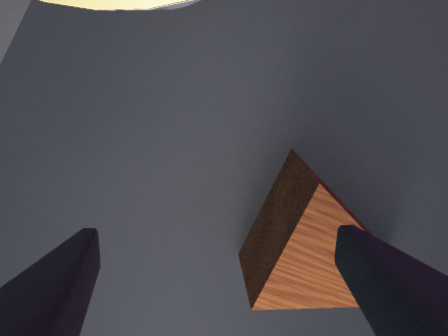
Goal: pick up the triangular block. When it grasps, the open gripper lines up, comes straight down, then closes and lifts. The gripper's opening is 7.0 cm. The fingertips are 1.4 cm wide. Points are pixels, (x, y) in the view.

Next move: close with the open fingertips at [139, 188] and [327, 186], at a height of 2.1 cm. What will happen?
A finger hits the triangular block on the way in.
